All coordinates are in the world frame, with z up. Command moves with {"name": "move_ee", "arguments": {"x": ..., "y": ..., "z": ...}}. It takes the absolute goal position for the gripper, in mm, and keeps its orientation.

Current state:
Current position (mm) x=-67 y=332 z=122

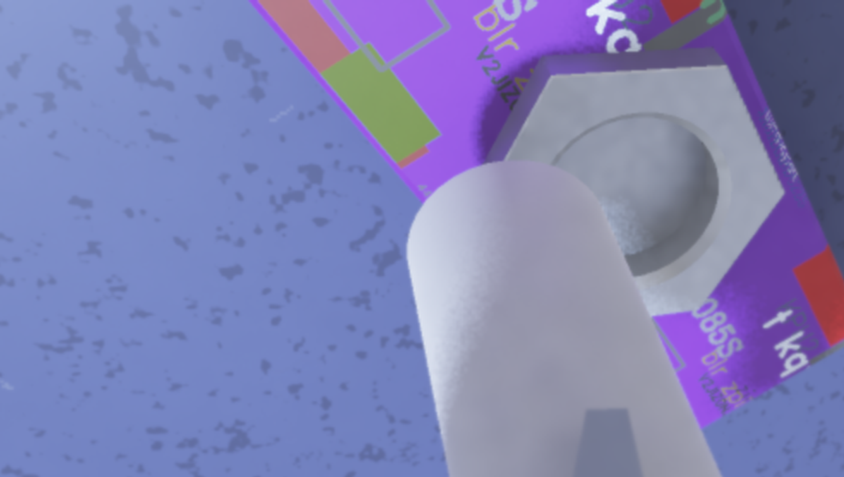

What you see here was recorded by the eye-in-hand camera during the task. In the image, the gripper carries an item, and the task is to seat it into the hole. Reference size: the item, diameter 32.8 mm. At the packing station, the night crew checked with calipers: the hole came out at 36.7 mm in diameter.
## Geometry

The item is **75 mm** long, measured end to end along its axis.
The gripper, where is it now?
x=-67 y=332 z=122
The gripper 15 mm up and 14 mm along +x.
{"name": "move_ee", "arguments": {"x": -53, "y": 332, "z": 137}}
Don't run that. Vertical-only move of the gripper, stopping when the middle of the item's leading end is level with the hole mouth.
{"name": "move_ee", "arguments": {"x": -67, "y": 332, "z": 96}}
